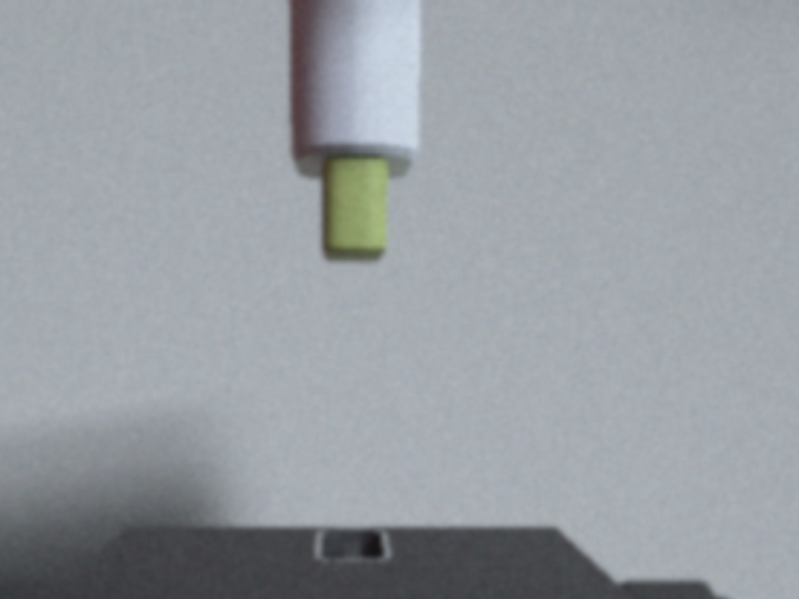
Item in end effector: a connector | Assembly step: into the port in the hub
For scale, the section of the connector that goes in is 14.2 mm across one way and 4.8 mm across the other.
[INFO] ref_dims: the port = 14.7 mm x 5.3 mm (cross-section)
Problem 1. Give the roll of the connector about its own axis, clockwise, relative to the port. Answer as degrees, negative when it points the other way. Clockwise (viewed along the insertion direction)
0

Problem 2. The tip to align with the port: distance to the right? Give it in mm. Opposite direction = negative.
0.0

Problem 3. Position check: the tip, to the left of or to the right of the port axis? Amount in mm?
0.0 mm
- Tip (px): (353, 256)
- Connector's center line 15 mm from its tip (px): (353, 44)
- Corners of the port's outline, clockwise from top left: (322, 529), (380, 529), (386, 560), (319, 560)
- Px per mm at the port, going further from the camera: 2.1
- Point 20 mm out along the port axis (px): (353, 295)
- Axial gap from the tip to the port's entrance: 22.9 mm
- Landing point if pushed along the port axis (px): (352, 544)
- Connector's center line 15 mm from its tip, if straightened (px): (353, 44)
